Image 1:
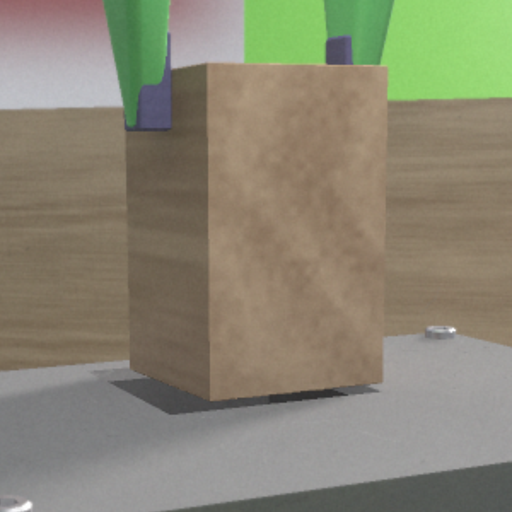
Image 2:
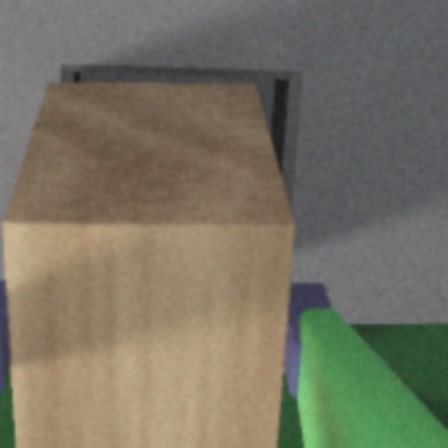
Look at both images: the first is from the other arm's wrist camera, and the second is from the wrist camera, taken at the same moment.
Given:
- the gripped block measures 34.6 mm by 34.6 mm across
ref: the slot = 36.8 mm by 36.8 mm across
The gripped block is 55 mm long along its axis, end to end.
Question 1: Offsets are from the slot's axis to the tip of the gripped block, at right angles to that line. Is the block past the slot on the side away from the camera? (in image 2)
No
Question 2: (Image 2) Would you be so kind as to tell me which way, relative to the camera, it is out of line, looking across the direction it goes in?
Toward the camera
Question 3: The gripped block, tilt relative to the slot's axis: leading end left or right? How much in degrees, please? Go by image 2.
0°
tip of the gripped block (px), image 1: (251, 376)
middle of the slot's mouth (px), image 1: (227, 381)
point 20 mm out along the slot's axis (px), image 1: (227, 273)
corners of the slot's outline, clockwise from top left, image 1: (100, 372), (268, 356), (366, 390), (176, 411)
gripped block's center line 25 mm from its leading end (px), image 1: (250, 242)
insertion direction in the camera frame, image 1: [0.01, 0.98, 0.19]
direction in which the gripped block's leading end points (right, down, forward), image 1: [0.02, 0.99, 0.17]
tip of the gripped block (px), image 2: (150, 178)
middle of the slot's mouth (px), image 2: (177, 180)
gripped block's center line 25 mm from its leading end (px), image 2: (149, 242)
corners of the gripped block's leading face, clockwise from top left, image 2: (48, 81), (255, 83), (246, 267), (53, 265)
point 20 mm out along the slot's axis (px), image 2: (180, 228)
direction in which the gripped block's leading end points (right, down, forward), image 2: [0.01, -0.31, 0.95]
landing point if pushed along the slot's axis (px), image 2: (150, 177)
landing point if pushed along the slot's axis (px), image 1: (251, 379)
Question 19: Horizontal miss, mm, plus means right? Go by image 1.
4 mm
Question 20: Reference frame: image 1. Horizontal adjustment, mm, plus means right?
-4 mm
